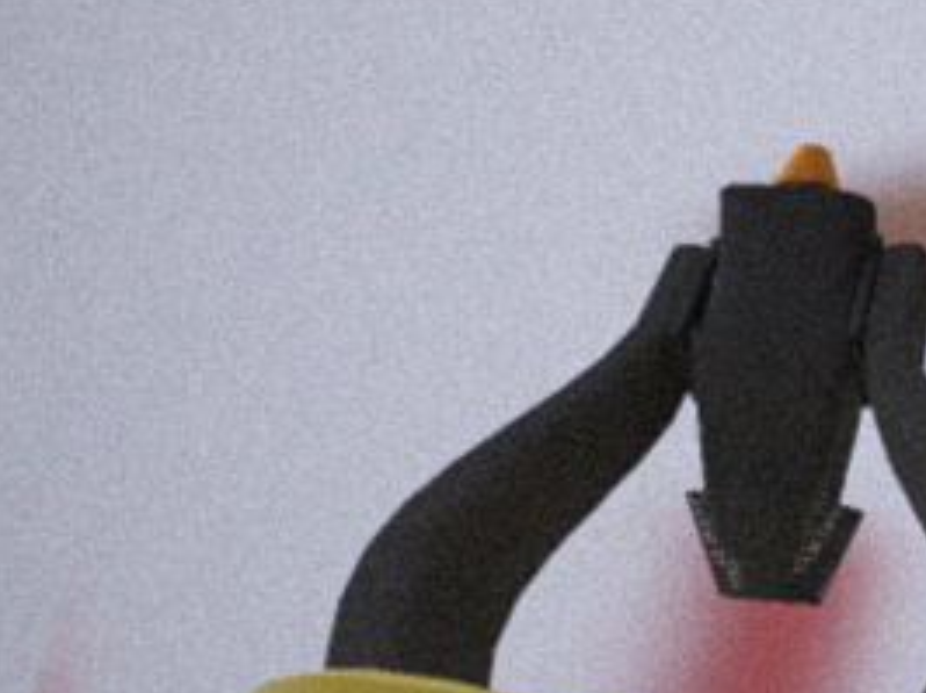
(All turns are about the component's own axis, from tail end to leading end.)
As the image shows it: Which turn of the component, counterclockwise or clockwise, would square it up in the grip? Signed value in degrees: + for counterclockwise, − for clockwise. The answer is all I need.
9
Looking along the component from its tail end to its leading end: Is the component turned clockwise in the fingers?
Yes
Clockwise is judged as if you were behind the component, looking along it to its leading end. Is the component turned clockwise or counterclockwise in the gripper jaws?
Clockwise
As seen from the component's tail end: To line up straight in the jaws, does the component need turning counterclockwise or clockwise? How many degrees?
Counterclockwise, 9 degrees
